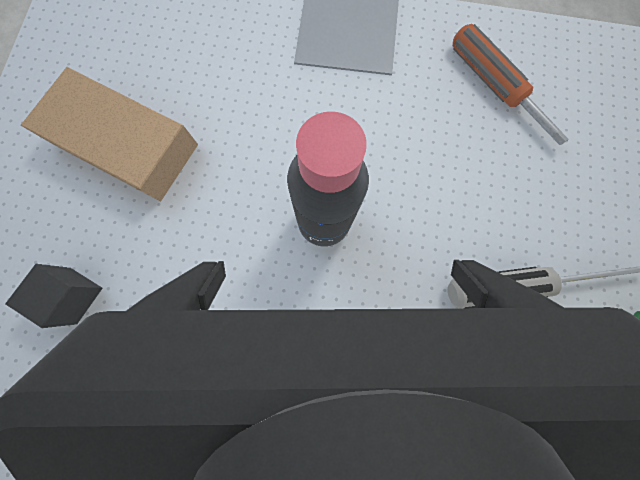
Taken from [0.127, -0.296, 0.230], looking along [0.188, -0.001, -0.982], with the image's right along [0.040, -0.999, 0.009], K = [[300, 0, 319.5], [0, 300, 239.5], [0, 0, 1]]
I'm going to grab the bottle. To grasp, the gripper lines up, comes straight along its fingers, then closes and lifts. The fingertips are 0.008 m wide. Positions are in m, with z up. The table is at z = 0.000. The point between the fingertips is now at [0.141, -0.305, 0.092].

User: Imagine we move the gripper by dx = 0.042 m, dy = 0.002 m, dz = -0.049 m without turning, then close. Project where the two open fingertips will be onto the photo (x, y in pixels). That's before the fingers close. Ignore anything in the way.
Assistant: [251, 210] and [412, 209]

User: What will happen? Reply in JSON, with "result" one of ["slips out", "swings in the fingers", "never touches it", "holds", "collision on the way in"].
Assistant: {"result": "holds"}

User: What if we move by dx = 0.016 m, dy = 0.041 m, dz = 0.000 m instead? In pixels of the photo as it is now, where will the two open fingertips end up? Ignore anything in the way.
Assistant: [141, 231] and [363, 230]

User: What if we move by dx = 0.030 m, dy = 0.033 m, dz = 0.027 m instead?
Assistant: [126, 180] and [394, 179]

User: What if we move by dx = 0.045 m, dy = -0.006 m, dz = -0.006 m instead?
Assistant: [250, 182] and [454, 181]

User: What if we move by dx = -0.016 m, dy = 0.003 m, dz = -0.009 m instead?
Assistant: [222, 303] and [439, 301]
